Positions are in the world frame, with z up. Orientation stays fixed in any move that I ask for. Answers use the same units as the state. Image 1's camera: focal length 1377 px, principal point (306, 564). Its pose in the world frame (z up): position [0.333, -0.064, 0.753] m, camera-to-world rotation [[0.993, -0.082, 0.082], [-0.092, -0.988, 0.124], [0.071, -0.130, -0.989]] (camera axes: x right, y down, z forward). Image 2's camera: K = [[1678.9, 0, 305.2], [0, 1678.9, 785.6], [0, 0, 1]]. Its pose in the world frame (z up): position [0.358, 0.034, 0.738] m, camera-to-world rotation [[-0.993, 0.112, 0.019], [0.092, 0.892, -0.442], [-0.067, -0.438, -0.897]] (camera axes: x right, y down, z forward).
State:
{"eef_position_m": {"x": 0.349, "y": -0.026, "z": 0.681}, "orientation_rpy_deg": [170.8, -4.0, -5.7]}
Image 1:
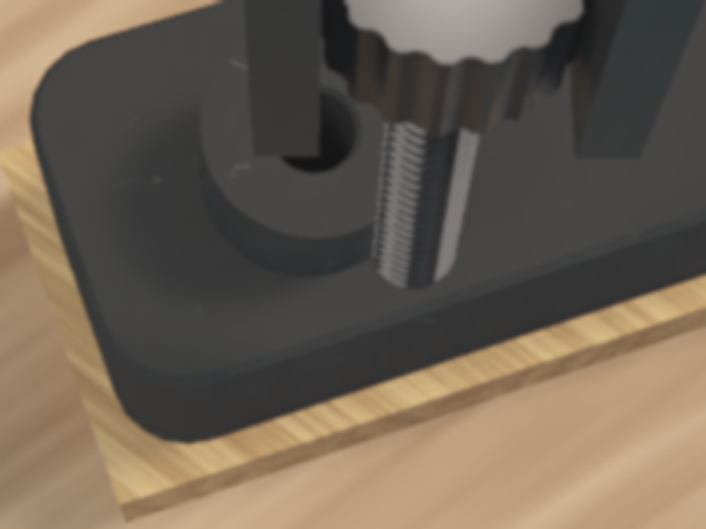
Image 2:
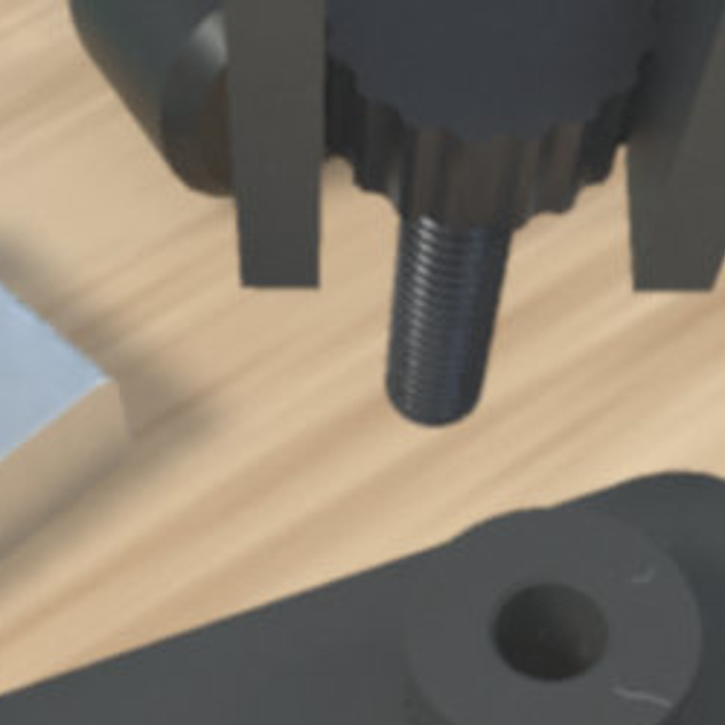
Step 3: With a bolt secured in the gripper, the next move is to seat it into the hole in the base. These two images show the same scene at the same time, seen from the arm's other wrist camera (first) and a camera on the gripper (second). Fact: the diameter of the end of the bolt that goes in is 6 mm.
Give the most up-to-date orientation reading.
[170.8, -4.0, -5.7]
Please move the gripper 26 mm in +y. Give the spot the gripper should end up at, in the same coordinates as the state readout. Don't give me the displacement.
{"x": 0.349, "y": 0.000, "z": 0.681}
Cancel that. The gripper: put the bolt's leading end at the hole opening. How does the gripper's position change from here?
{"x": -0.005, "y": 0.013, "z": -0.007}
